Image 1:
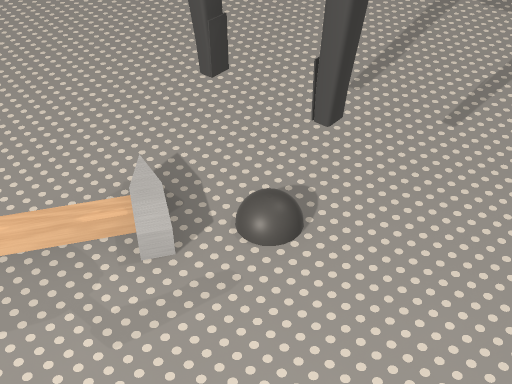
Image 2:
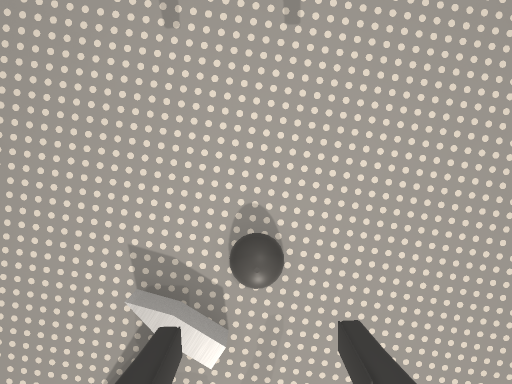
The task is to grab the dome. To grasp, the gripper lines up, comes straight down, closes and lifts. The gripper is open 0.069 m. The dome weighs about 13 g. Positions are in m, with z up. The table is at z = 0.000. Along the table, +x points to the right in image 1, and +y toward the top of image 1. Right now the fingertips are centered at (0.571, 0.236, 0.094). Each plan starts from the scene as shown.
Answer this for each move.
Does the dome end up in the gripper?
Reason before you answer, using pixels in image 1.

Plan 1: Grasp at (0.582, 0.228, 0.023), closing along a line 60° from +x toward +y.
Open fingertips: (257, 237) and (311, 173)
Their height above the table: 0.023 m
Way in: clear.
Between the pads: nothing. They close 0.002 m short of it.
Answer: No.

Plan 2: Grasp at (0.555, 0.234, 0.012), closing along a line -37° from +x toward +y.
Open fingertips: (199, 190) and (288, 233)
Their height above the table: 0.012 m
Way in: clear.
The fingers overlap it by 0.009 m from their tips.
They meet a corner or a slope.
That's too steep for friction to hold.
Answer: No.
